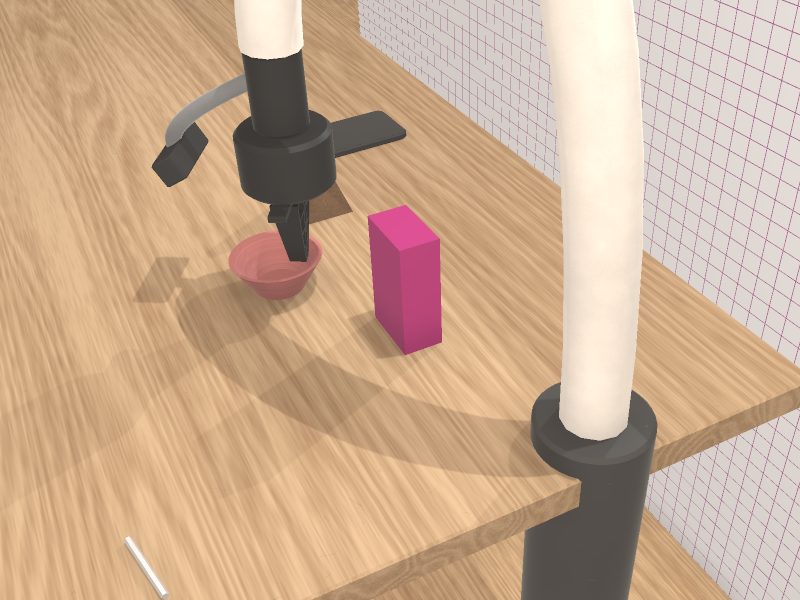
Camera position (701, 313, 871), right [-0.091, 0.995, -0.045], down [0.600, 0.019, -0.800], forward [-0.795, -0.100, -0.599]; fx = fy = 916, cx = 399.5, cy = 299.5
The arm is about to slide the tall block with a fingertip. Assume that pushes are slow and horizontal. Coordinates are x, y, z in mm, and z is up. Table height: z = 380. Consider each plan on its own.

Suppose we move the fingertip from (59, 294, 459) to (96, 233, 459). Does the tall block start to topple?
Yes.

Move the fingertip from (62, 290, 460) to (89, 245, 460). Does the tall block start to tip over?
Yes
